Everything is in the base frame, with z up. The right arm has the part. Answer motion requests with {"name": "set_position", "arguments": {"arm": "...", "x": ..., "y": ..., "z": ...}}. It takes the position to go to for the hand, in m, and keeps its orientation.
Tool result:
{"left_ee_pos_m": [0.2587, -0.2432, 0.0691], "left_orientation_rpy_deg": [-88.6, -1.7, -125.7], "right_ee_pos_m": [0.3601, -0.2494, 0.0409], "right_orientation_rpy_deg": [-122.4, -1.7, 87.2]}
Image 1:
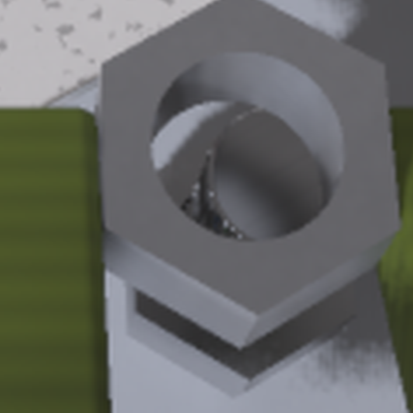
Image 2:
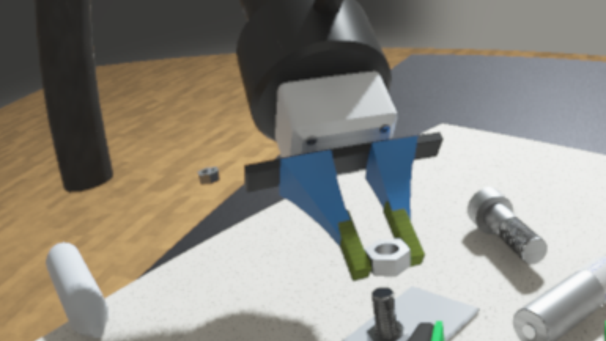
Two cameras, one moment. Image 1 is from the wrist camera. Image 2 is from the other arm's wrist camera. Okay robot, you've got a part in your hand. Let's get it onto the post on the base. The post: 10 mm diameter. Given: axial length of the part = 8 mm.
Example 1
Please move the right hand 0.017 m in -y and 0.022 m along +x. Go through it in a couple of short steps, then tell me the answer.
Now at [0.3601, -0.2494, 0.0409]
Move by [0.0220, -0.0170, 0.0000]
x: 0.3601 + 0.0220 = 0.3821
y: -0.2494 - 0.0170 = -0.2664
z: 0.0409 + 0.0000 = 0.0409
=> {"name": "set_position", "arguments": {"arm": "right", "x": 0.3821, "y": -0.2664, "z": 0.0409}}

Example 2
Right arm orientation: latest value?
[-122.4, -1.7, 87.2]
